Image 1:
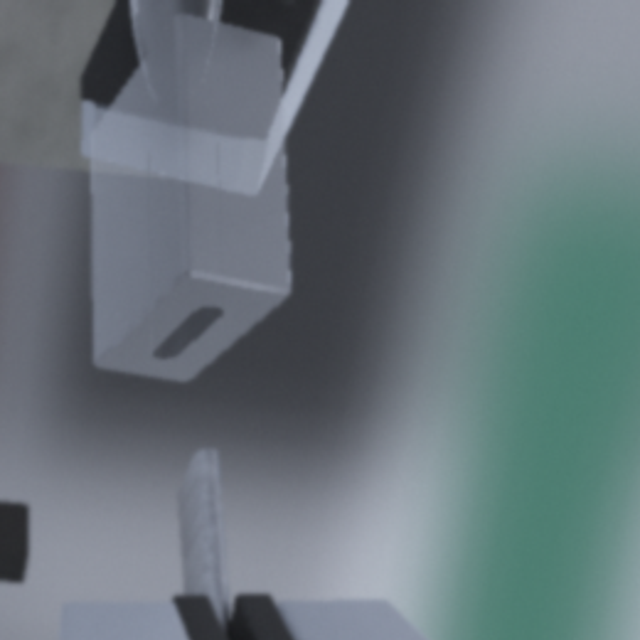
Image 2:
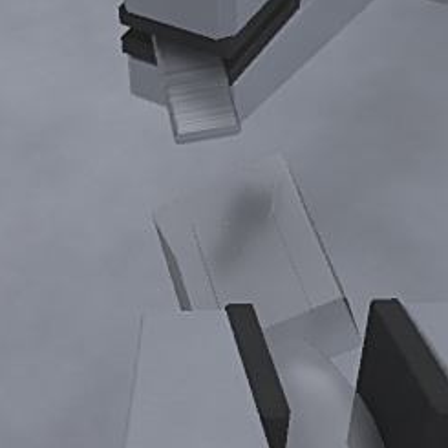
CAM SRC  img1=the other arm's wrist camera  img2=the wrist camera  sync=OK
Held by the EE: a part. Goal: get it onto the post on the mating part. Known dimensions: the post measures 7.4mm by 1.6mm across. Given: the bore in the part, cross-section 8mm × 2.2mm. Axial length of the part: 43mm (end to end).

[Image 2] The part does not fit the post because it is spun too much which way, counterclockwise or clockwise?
counterclockwise
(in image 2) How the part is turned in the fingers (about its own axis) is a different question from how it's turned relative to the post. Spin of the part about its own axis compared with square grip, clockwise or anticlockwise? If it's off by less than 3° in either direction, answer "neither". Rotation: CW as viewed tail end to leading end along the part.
Anticlockwise
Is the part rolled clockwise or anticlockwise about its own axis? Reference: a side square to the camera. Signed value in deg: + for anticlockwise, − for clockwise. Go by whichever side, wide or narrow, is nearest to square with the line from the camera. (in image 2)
3.1
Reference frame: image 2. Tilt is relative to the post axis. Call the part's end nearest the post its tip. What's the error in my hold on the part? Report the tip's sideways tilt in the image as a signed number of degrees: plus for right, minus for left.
-4.2°
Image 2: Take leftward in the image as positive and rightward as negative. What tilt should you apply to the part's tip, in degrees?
-4.2°
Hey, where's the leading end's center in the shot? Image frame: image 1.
(186, 333)
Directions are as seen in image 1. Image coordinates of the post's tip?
(197, 474)
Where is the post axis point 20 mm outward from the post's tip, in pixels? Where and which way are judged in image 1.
(179, 227)
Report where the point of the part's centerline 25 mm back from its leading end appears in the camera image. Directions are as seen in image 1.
(178, 29)
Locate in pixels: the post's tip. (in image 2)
(207, 134)
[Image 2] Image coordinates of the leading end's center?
(226, 206)
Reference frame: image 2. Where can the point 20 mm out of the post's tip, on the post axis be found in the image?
(241, 270)
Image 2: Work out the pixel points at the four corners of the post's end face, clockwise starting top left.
(174, 134), (241, 123), (240, 134), (175, 145)
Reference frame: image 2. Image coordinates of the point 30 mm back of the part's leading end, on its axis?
(312, 442)
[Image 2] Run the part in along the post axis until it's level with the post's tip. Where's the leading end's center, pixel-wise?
(208, 134)
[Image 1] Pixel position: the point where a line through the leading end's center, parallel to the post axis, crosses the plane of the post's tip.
(196, 473)
